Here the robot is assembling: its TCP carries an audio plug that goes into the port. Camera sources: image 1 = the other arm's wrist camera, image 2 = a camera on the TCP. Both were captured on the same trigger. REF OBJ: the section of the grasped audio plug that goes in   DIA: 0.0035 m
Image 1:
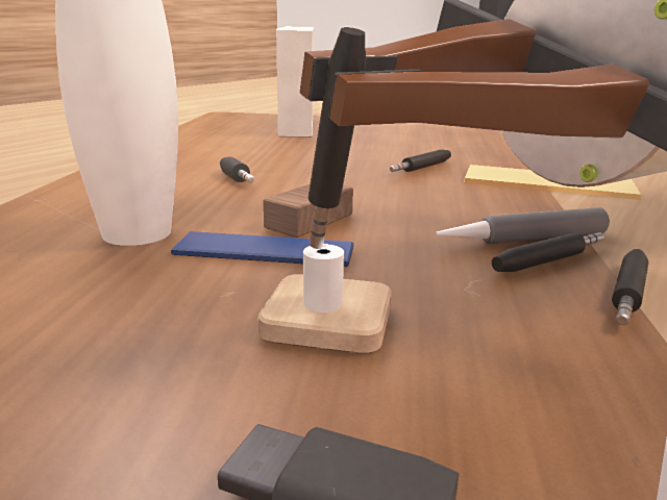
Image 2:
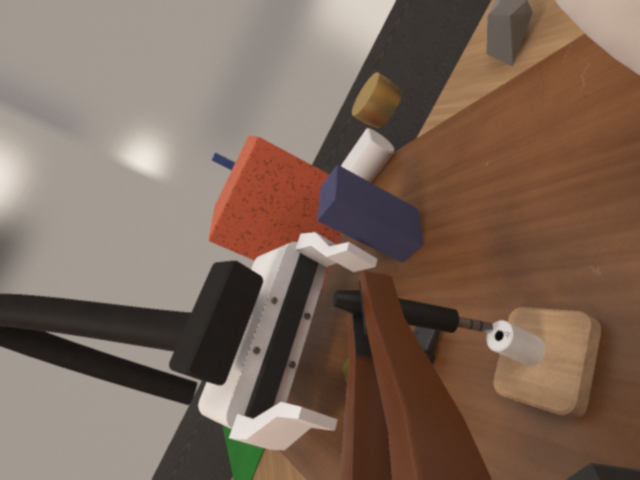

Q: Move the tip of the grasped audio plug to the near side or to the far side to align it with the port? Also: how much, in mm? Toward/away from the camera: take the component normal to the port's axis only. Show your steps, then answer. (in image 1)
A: Image 1: leading end at (315, 246), port at (323, 251)
Image 2: leading end at (491, 328), port at (499, 335)
Let g be the gap along the axis, d the offset away from image 1's camera, and s the offset to the right in image 1
s ≈ -2.0 mm
In image 1 it looks 1.3 mm out along the axis: 0.93 g + 0.38 d = 1.3
In image 2 it looks 3.0 mm out along the axis: 0.7 g - 0.65 d - 0.3 s = 3.0
Solving: g = 2.0 mm, d = -1.5 mm
So: 1.5 mm to the far side

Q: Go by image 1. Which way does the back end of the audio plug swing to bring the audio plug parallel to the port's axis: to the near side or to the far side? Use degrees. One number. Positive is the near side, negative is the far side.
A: -14

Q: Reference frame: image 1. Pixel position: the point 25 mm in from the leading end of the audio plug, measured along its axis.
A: (330, 159)

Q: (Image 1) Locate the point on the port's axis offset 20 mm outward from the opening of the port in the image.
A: (324, 176)

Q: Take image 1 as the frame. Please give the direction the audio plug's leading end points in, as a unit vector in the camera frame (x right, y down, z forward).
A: [-0.16, 0.80, 0.58]

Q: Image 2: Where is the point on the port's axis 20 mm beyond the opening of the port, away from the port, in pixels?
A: (453, 314)

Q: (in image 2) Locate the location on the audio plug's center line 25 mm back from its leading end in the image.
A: (421, 314)

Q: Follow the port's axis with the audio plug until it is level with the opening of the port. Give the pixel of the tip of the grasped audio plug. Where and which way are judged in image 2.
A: (495, 330)

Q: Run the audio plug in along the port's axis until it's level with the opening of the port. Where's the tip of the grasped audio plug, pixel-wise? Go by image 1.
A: (315, 253)

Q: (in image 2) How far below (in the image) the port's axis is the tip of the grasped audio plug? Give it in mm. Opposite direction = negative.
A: -1.1

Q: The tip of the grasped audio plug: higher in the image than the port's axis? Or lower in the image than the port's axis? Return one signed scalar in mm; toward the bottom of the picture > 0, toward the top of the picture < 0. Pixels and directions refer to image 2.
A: -1.1

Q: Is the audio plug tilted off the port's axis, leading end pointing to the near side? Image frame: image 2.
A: Yes
